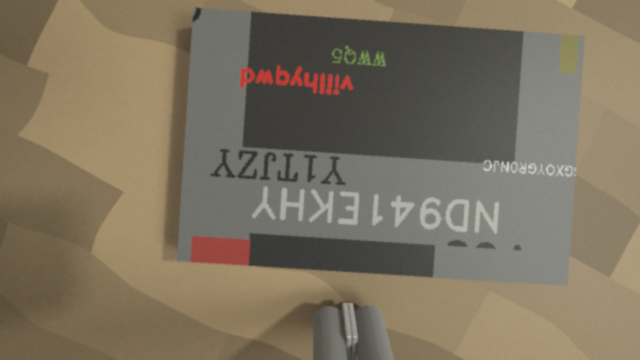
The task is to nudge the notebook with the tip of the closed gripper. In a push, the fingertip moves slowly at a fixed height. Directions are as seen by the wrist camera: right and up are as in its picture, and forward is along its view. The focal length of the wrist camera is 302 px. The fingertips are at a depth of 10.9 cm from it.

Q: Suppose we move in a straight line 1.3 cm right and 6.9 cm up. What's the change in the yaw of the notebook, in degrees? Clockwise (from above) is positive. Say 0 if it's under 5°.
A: 0
